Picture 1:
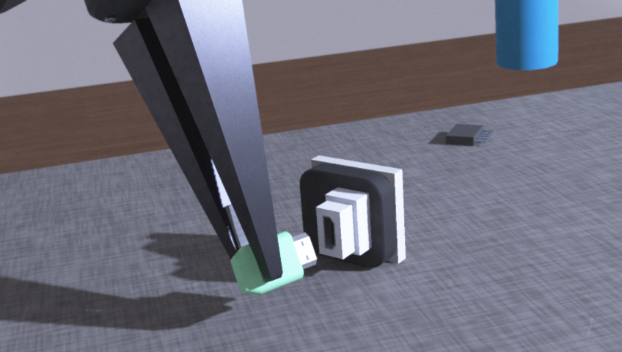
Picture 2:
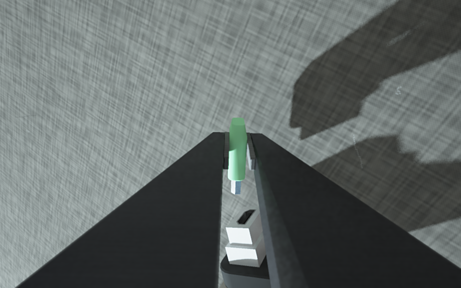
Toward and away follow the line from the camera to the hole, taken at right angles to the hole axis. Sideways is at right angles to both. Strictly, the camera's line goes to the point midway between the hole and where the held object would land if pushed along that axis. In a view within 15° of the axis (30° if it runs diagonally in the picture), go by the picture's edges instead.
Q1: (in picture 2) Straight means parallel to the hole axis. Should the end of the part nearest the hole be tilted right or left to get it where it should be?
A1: right
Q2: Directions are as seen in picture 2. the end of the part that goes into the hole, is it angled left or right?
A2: left
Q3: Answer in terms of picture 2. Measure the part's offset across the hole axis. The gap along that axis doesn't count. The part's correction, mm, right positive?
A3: 1.7 mm
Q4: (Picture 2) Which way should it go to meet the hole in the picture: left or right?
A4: Right
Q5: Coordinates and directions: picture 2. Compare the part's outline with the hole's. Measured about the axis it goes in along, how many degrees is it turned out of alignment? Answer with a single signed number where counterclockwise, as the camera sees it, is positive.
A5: +26 degrees
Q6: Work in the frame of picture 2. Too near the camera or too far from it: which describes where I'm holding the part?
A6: Too far from it.
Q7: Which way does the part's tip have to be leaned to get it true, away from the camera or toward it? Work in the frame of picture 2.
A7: Toward
